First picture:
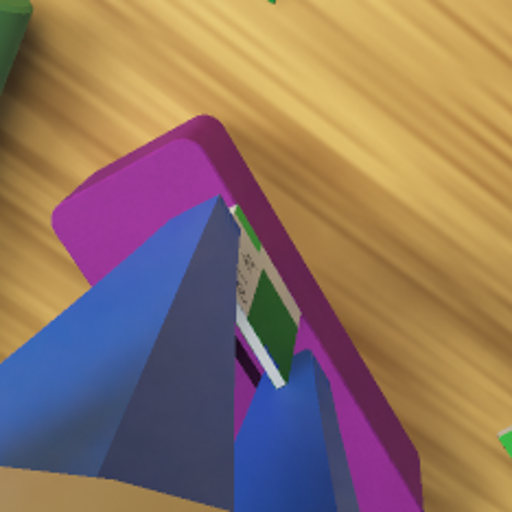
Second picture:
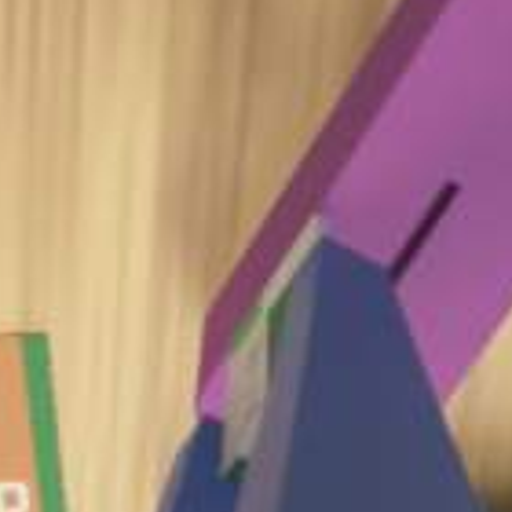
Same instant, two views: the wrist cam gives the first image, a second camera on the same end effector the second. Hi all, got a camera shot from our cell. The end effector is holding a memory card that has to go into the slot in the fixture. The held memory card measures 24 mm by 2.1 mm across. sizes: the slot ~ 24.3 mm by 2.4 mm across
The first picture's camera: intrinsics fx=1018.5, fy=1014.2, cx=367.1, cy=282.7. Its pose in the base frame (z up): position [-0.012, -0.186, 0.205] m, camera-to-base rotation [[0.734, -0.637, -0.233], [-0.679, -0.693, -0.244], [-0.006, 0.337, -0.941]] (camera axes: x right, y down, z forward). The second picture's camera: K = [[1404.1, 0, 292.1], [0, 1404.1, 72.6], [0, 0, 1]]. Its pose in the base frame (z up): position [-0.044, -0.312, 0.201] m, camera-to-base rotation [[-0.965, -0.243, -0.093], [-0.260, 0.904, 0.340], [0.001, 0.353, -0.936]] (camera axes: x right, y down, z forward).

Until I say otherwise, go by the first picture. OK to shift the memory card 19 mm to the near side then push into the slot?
Not yet. That move goes the wrong way. Shift the memory card 19 mm to the far side. Then push it straight in.
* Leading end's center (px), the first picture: (265, 261)
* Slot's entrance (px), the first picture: (237, 349)
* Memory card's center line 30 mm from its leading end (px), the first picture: (246, 321)
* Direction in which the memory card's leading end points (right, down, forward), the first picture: [0.00, -0.34, 0.94]
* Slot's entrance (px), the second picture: (409, 251)
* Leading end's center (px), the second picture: (278, 281)
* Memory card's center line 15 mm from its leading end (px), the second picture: (278, 336)
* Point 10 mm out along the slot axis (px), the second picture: (415, 286)
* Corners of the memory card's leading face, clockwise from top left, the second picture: (315, 211), (328, 218), (243, 347), (230, 341)
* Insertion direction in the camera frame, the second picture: [0.00, -0.35, 0.94]
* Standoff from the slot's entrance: 0 mm
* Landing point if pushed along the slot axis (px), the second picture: (278, 280)
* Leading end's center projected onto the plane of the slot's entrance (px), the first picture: (265, 260)
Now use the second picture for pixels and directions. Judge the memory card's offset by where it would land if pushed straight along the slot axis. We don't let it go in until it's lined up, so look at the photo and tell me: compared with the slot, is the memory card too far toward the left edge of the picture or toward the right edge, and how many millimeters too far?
Toward the left edge, 19 mm
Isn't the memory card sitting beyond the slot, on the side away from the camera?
Yes
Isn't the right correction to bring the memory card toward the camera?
Yes
